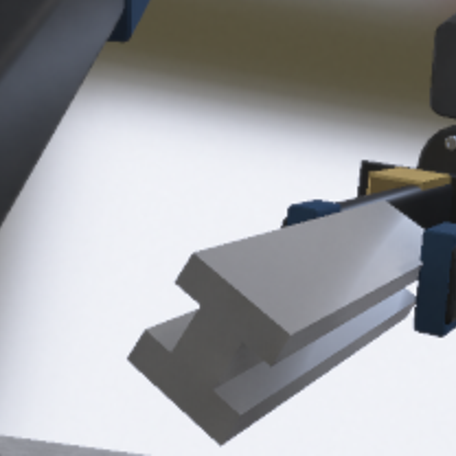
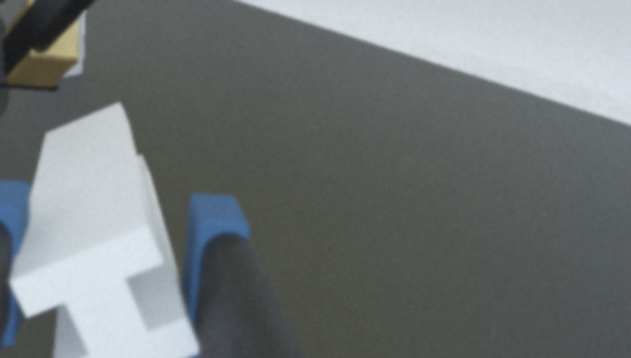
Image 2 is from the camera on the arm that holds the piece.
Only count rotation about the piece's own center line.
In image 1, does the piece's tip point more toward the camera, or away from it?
Toward

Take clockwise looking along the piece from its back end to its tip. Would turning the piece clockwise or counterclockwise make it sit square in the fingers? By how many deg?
26° clockwise

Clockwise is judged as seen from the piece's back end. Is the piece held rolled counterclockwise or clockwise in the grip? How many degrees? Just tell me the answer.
26° counterclockwise
